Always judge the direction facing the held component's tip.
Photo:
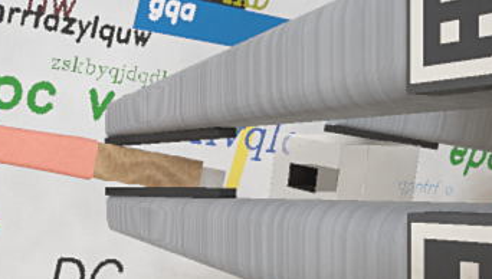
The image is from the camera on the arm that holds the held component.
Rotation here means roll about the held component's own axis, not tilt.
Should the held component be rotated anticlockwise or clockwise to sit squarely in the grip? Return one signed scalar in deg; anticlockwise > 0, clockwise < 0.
-7

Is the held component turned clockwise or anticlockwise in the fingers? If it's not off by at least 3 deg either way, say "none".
Anticlockwise
